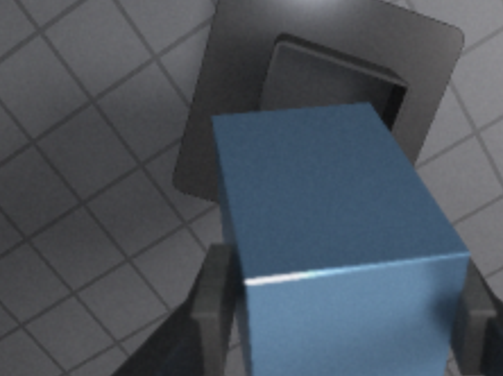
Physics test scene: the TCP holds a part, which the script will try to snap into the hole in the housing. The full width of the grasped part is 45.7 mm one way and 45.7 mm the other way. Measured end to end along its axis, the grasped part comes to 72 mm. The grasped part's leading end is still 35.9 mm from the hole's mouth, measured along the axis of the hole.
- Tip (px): (292, 177)
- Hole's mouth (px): (322, 130)
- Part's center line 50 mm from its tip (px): (330, 282)
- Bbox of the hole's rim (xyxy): [241, 44, 408, 208]
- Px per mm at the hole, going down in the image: 2.8
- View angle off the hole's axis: 13°
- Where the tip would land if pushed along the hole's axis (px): (292, 148)
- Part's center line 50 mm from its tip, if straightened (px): (293, 239)
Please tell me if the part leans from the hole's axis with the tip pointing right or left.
Left
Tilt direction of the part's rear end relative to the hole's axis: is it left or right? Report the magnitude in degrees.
Right, 11°
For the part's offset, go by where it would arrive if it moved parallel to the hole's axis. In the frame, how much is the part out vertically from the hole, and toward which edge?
6 mm, toward the bottom edge
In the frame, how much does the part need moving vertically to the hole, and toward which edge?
6 mm, toward the top edge
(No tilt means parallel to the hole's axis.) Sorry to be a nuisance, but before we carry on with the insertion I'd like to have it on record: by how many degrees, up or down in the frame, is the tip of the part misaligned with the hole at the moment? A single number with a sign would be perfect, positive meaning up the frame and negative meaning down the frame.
+15°
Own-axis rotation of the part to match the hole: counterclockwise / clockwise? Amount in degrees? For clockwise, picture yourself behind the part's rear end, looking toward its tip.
Clockwise, 20°
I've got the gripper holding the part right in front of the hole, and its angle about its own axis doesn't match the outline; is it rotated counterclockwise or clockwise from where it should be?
It's rotated 20° counterclockwise from where it should be.
